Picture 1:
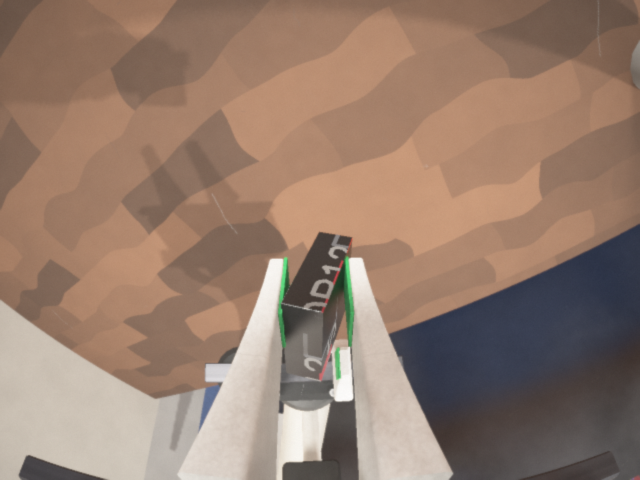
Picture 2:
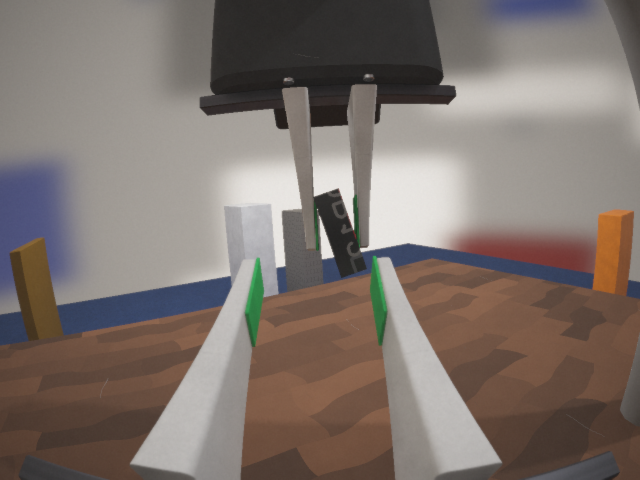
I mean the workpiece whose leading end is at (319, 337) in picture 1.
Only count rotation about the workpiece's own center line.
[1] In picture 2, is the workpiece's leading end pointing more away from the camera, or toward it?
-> Toward
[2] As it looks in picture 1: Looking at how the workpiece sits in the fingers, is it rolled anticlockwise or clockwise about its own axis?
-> Clockwise
